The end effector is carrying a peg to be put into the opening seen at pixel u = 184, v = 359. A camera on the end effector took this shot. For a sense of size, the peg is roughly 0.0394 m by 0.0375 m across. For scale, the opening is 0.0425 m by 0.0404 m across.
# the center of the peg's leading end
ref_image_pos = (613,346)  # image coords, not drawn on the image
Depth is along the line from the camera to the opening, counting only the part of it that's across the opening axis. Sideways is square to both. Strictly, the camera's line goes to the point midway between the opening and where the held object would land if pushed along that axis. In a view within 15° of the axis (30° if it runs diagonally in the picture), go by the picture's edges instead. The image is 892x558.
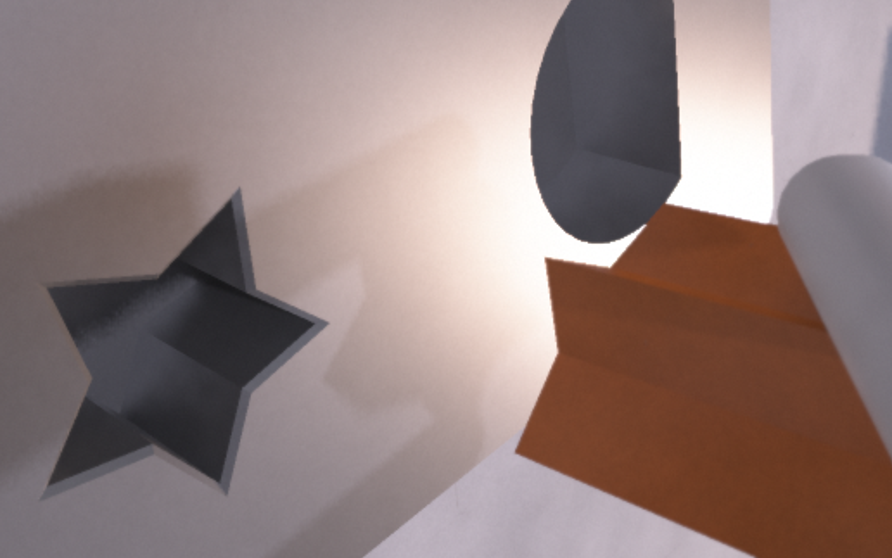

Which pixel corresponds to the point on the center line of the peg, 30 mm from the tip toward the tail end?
(817,412)
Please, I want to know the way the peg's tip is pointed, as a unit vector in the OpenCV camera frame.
[-0.74, -0.16, 0.65]
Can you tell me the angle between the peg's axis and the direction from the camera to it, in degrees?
54.6 degrees
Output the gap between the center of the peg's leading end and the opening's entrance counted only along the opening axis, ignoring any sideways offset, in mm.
43.8 mm
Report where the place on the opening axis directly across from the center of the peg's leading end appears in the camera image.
(403,489)
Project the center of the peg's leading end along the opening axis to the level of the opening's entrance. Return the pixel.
(393,258)
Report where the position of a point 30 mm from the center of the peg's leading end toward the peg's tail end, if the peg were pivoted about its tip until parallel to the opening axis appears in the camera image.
(817,429)
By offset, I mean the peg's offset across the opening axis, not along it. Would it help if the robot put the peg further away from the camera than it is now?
No
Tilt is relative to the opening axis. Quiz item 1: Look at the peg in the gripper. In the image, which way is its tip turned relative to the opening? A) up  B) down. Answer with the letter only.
B
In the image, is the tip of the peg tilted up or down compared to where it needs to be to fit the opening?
down
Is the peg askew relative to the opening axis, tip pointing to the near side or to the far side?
far side
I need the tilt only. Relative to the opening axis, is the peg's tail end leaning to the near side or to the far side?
near side
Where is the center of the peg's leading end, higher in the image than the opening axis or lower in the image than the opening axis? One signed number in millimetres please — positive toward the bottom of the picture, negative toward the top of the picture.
-25.8
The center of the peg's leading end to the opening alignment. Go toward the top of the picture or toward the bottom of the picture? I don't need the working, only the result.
down
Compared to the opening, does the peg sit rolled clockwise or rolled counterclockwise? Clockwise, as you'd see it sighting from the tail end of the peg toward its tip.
clockwise
